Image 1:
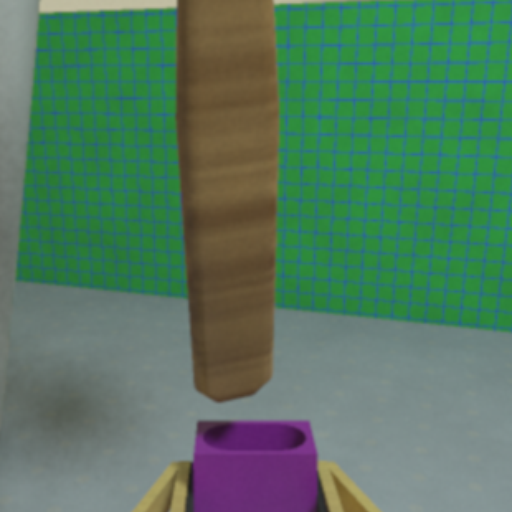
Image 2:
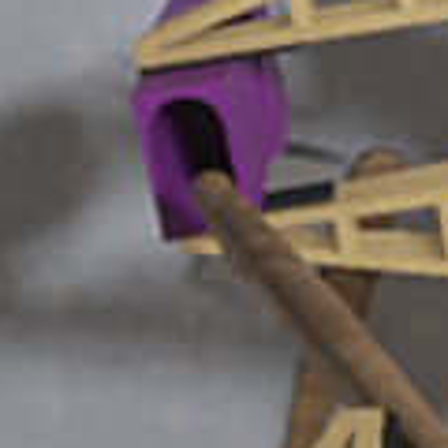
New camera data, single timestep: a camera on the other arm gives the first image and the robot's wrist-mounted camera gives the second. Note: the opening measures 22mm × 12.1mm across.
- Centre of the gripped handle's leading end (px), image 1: (233, 393)
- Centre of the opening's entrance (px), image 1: (254, 436)
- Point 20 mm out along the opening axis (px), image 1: (255, 347)
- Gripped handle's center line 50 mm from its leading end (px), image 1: (229, 164)
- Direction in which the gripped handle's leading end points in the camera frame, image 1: [0.02, 0.82, 0.57]
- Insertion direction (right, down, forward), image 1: [0.00, 0.97, 0.24]
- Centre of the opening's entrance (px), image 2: (193, 162)
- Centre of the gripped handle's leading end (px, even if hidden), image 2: (220, 210)
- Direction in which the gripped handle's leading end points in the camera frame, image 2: [-0.37, -0.17, 0.91]
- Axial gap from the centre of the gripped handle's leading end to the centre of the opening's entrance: 12 mm
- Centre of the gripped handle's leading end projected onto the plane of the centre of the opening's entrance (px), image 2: (227, 182)
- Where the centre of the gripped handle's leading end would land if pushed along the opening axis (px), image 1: (233, 447)

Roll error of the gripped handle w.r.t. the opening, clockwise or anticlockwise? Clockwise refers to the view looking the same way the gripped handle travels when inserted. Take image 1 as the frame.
Anticlockwise

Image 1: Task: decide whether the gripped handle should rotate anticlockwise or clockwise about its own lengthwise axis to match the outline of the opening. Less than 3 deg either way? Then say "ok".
Clockwise

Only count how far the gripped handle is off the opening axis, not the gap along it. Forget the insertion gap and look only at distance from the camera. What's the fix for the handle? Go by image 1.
Move it away from the camera.

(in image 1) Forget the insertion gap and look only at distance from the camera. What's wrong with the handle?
Too close to the camera.

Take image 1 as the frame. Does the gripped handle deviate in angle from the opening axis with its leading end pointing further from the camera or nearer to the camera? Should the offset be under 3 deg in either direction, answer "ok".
Further
